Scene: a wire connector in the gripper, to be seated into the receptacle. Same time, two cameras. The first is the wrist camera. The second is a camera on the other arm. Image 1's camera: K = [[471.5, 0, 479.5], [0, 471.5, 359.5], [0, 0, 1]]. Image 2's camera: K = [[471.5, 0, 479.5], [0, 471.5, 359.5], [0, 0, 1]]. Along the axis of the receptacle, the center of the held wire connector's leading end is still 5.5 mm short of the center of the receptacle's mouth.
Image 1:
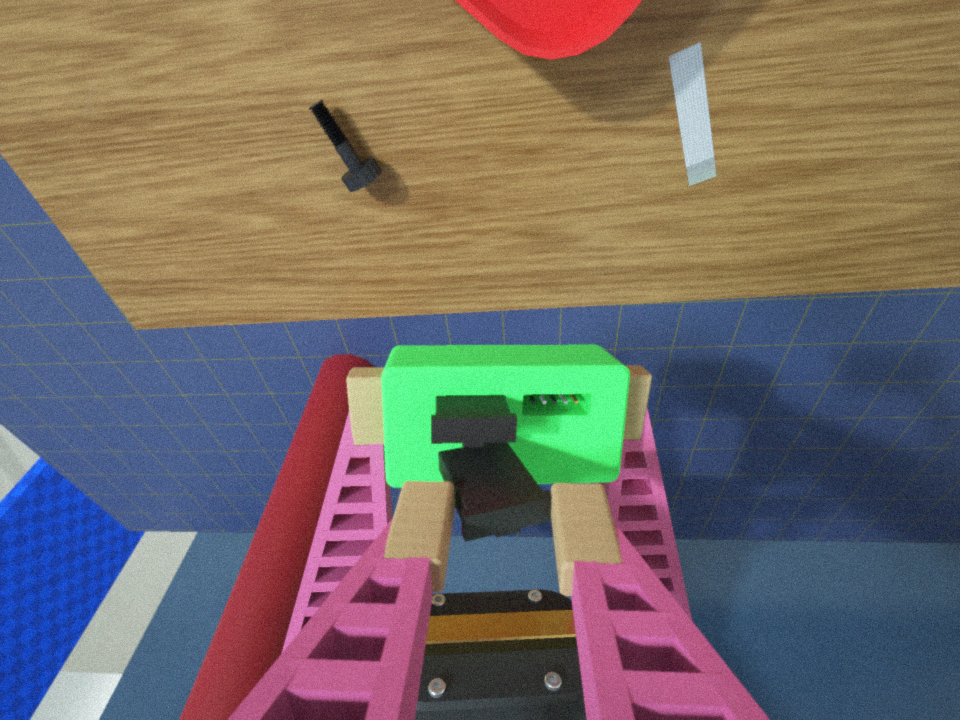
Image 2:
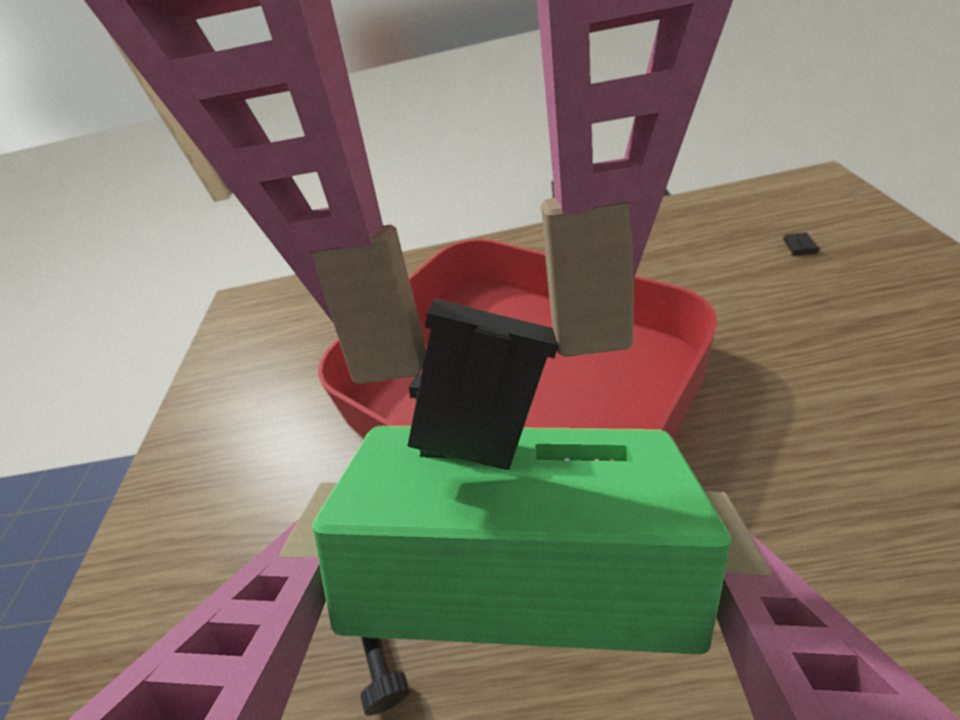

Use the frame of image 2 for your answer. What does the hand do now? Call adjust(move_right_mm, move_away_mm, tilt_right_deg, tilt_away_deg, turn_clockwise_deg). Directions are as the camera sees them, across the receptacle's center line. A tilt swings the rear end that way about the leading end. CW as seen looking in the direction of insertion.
adjust(19.4, 9.3, -15, 6, 1)
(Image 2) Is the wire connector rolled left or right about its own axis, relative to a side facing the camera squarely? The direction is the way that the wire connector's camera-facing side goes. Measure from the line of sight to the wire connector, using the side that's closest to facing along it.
Right
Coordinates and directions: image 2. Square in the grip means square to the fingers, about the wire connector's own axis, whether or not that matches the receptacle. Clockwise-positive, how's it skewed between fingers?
+2°
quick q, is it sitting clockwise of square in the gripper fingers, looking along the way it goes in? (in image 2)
yes
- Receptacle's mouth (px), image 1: x=556, y=404
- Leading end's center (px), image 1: x=472, y=454
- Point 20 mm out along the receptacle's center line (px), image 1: x=581, y=444
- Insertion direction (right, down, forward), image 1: [-0.07, -0.28, 0.96]
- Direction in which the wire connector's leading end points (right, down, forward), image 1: [-0.33, -0.37, 0.87]
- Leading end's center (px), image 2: x=459, y=449
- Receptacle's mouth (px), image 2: x=582, y=452
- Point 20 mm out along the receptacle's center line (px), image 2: x=588, y=339
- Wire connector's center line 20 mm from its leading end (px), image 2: x=491, y=331
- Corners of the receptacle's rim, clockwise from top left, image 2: x=534, y=443, x=627, y=444, x=633, y=461, x=535, y=459
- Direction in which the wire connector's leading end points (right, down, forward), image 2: [-0.23, 0.86, 0.45]
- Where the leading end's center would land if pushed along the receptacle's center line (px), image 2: x=461, y=480
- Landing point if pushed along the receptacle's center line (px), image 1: x=471, y=442
